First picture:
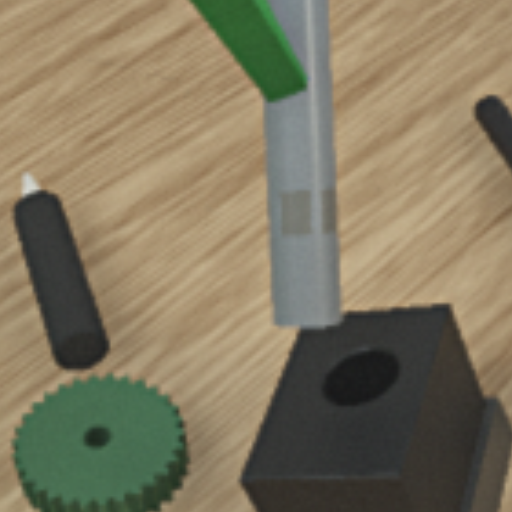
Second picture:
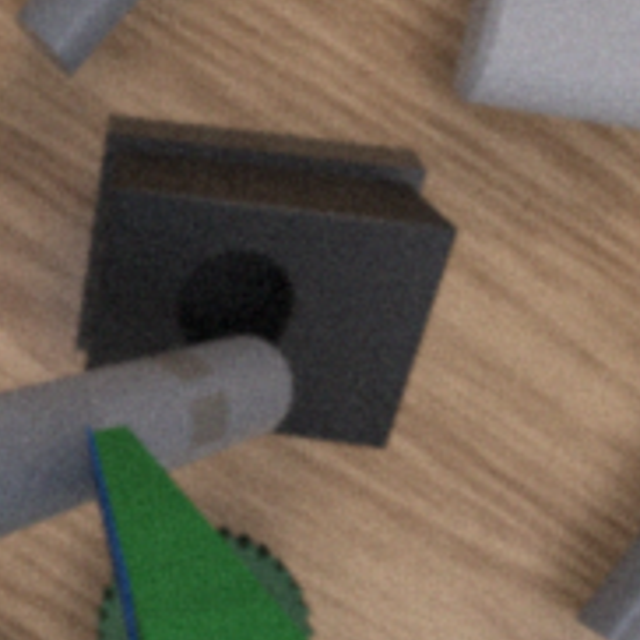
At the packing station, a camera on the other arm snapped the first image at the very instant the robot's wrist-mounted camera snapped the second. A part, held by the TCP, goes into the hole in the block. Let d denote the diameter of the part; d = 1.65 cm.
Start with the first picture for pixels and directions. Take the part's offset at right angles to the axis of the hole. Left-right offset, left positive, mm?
6.3 mm

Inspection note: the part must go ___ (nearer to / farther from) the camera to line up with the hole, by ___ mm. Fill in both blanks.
Nearer to, 2.1 mm

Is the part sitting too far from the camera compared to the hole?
Yes

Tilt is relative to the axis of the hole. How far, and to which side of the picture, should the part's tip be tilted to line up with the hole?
22° to the right

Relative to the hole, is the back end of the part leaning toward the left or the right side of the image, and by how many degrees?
Toward the right side, 22 degrees

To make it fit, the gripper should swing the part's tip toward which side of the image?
Right

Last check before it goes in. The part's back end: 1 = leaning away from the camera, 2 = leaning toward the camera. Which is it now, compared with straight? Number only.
1
